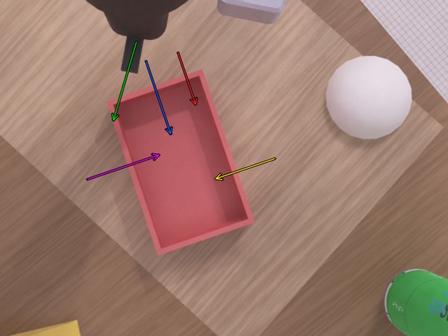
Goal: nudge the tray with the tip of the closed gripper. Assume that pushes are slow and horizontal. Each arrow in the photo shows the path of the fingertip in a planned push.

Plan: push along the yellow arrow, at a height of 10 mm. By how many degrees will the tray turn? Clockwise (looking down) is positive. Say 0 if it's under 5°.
16
